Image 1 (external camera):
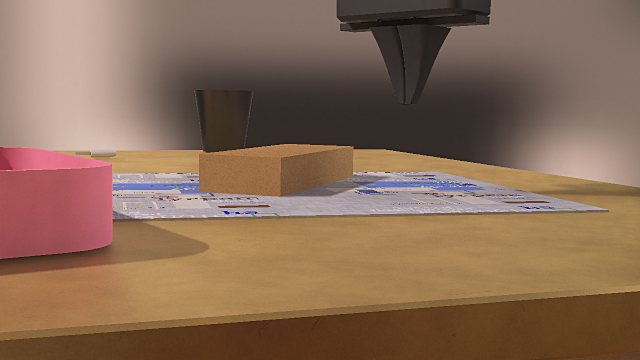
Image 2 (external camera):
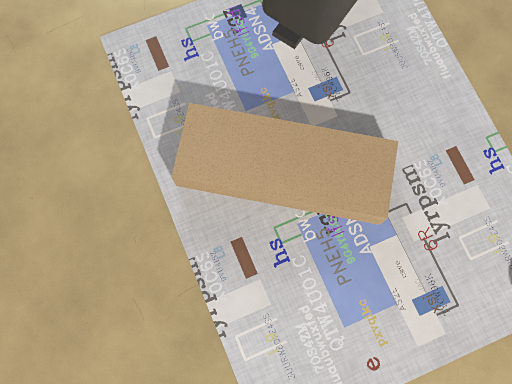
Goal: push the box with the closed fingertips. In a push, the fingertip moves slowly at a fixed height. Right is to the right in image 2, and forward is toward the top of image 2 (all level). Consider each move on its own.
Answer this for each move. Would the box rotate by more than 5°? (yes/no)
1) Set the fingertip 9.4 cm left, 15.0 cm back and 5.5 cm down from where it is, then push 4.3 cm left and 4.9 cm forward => yes
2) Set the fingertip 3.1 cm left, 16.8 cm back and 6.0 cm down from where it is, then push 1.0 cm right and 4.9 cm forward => yes
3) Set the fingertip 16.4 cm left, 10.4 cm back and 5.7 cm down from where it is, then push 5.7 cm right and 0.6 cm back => no
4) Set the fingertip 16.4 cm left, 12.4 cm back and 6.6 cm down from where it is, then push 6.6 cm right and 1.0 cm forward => no
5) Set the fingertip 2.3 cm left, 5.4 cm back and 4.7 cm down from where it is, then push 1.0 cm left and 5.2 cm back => no
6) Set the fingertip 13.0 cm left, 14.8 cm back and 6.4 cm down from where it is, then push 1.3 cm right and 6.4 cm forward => yes
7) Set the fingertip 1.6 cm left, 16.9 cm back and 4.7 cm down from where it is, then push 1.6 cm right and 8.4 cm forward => yes
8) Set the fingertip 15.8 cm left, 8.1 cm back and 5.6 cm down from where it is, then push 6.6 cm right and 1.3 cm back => no
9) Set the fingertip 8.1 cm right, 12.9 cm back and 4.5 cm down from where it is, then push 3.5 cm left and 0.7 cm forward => no
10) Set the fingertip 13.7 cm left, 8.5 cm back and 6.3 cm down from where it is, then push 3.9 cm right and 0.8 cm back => no
